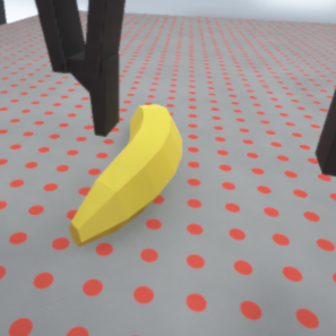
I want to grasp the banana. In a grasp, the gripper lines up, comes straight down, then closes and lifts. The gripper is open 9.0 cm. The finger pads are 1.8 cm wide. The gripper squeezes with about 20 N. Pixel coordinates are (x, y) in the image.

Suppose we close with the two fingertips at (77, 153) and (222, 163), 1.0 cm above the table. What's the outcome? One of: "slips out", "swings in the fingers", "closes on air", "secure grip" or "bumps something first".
secure grip
